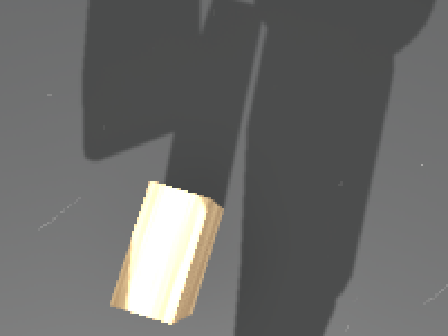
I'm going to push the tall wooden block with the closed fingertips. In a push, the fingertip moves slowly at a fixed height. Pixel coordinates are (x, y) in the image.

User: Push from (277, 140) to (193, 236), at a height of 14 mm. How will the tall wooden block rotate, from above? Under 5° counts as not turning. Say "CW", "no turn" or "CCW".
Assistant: no turn
